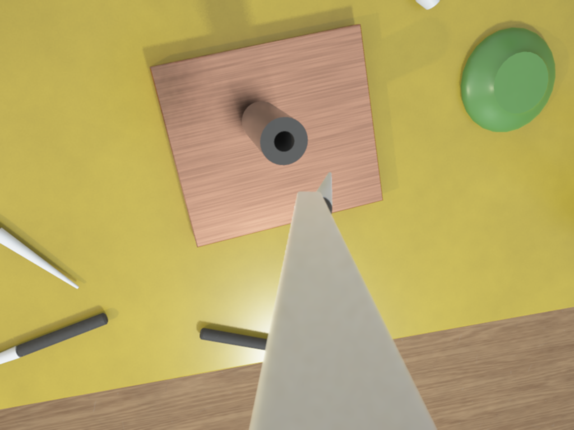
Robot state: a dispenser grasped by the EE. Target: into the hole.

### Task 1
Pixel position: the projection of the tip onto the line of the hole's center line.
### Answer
(304, 159)
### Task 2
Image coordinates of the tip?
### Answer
(329, 174)
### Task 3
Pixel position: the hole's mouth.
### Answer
(284, 141)
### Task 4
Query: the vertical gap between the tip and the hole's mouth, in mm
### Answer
37.7 mm
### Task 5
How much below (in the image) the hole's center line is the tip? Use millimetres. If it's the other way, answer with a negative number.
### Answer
6.6
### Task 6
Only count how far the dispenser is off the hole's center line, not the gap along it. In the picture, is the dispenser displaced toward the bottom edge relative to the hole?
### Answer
Yes
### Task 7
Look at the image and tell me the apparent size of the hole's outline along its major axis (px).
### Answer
21 px
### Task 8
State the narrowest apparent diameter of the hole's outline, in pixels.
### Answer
20 px
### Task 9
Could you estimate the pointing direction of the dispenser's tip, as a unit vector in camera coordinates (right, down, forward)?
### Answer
[0.14, -0.26, 0.96]
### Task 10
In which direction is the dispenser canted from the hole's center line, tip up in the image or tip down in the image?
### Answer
Down
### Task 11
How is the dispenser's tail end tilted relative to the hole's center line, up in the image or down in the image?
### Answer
Up
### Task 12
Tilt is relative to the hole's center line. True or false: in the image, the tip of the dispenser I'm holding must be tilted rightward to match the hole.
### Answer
False
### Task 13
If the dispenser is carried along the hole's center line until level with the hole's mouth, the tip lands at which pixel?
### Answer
(306, 154)
